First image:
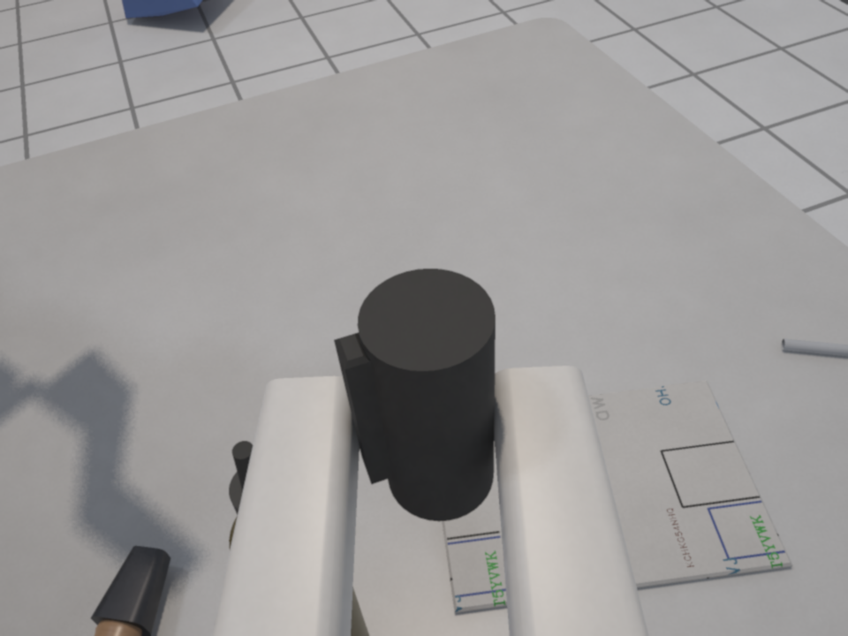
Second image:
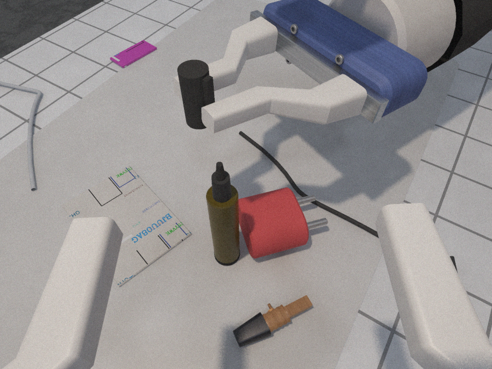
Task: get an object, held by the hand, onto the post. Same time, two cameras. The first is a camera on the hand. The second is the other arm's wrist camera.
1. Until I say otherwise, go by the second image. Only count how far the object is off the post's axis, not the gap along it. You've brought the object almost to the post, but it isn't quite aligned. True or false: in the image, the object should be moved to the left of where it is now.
False
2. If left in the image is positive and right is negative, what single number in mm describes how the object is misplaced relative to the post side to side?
+7 mm
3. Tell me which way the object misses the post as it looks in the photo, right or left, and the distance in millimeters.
Left, 7 millimeters
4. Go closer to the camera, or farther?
Closer.
